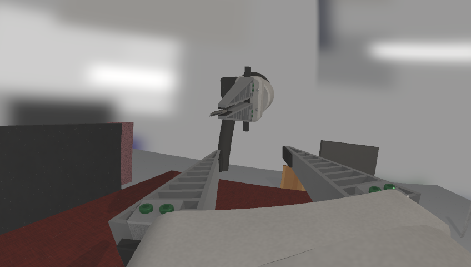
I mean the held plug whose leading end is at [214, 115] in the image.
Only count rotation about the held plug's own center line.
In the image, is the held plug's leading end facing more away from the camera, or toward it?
Toward
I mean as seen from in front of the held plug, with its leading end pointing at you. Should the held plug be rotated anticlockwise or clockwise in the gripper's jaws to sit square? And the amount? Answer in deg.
Clockwise, 17°
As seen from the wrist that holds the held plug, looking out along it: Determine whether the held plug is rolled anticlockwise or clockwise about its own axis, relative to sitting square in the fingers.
Clockwise
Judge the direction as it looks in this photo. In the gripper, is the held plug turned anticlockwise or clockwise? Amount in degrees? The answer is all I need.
Anticlockwise, 17°
